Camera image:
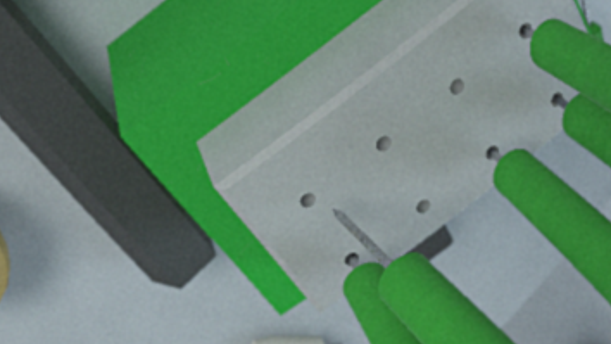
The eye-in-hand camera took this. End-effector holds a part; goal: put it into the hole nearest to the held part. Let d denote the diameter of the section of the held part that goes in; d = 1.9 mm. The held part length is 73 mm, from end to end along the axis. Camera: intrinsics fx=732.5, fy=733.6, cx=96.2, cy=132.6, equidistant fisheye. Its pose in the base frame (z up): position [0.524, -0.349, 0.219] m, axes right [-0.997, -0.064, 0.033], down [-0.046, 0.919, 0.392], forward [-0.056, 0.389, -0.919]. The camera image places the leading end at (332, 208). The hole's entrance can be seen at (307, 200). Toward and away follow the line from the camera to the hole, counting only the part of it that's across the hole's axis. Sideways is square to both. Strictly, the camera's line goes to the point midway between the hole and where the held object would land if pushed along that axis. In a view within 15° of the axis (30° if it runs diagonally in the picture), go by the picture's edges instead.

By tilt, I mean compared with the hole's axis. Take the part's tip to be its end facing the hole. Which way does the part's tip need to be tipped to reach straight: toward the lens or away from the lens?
Away from the lens, by 7°.
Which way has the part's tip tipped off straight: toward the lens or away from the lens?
Toward the lens, by 7°.
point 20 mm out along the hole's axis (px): (338, 253)
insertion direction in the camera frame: [-0.03, -0.39, 0.92]
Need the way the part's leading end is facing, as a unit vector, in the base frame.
[0.19, 0.01, -0.98]
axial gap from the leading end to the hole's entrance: 4.0 mm
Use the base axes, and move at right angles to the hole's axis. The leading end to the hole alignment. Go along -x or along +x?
+x
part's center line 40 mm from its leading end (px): (449, 325)
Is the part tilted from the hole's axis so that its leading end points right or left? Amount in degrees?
left, 9°
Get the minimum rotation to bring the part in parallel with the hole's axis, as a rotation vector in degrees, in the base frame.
[-1, 11, 0]
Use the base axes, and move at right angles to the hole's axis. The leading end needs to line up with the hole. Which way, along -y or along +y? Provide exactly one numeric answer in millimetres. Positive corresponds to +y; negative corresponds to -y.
0.5
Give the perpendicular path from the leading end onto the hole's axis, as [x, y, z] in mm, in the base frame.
[4.0, 0.5, 0.0]
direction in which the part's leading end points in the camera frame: [-0.22, -0.38, 0.90]
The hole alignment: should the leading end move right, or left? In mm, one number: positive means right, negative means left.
-3.4
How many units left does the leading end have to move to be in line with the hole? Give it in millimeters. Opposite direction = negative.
3.4
